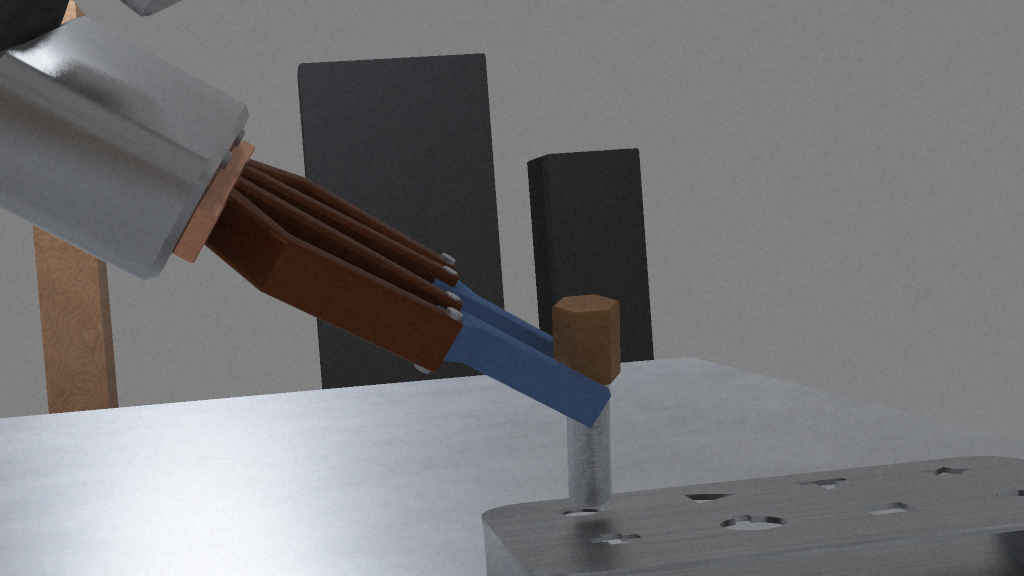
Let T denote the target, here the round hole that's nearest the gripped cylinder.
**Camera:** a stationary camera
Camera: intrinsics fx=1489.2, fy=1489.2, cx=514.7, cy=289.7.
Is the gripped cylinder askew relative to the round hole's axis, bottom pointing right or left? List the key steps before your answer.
Bottom at [590, 500]
50 mm back along its center line: [586, 339]
If it were straight, that would be at [577, 331]
The difference has a component of 7.9 px right
At about 3.46 px/mm, that's 7.9 / 3.46 = 2.3 mm
Its top leans asin(2.3 / 50) = 3° that way, so its bottom points left
=> Left
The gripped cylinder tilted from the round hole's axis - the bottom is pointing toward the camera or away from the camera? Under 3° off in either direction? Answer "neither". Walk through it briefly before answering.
If it were straight, the gripped cylinder would be seen about 80° from end-on
It's seen about 66° from end-on
Its top leans 80 - 66 = 14° toward the camera, so its bottom points away from the camera
=> Away
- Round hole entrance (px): [580, 510]
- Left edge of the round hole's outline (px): [558, 512]
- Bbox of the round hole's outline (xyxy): [558, 506, 602, 515]
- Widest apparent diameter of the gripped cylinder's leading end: 30 px
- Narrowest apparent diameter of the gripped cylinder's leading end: 13 px
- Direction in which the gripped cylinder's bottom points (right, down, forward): [0.03, 0.96, 0.27]
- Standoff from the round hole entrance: 3.0 mm
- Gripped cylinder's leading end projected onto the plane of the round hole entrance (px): [590, 510]
